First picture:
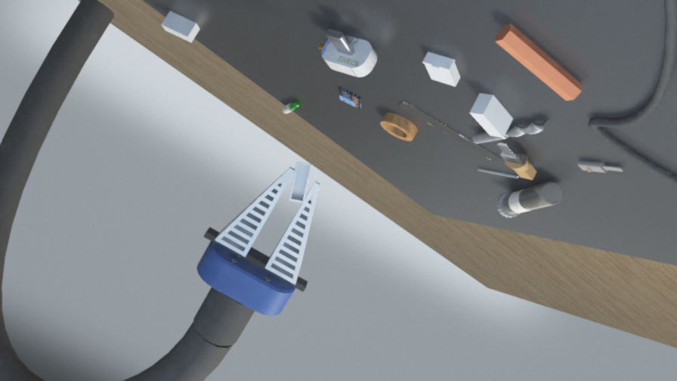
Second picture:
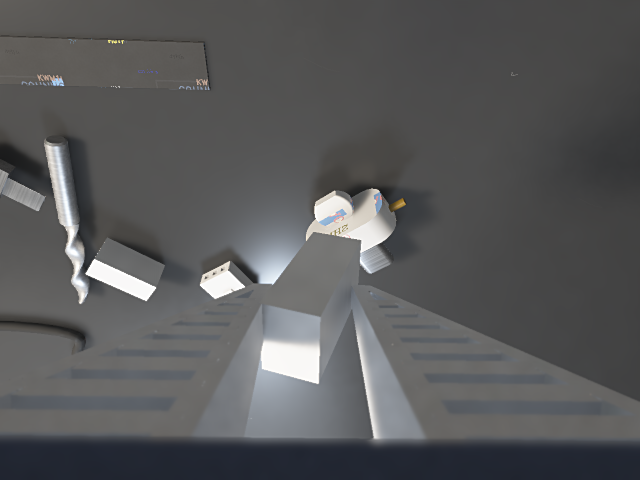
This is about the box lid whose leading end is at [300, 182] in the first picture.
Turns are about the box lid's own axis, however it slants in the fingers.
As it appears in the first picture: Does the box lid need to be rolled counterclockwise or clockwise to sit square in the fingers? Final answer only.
Clockwise
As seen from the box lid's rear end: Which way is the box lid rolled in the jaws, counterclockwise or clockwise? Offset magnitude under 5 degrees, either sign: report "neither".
Clockwise
